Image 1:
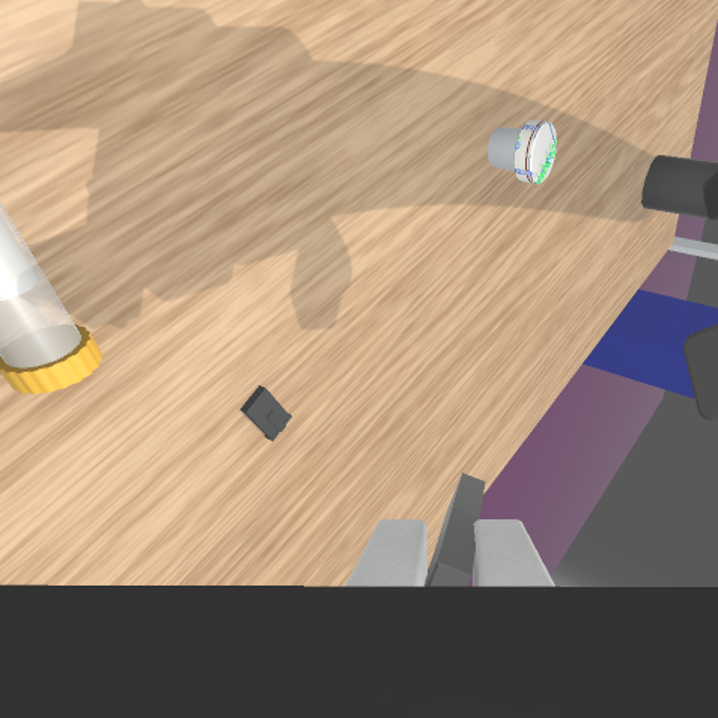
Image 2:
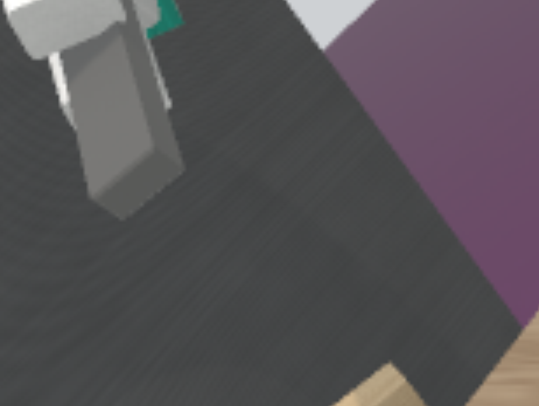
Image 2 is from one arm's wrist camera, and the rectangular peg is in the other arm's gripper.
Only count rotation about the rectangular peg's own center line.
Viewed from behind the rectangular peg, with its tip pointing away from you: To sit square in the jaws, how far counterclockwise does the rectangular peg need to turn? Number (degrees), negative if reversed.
21
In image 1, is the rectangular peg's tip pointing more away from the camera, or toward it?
Away
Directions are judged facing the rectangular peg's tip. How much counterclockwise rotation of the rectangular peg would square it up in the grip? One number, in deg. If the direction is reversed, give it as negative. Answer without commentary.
-21
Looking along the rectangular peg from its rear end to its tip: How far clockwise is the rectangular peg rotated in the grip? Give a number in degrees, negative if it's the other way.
21
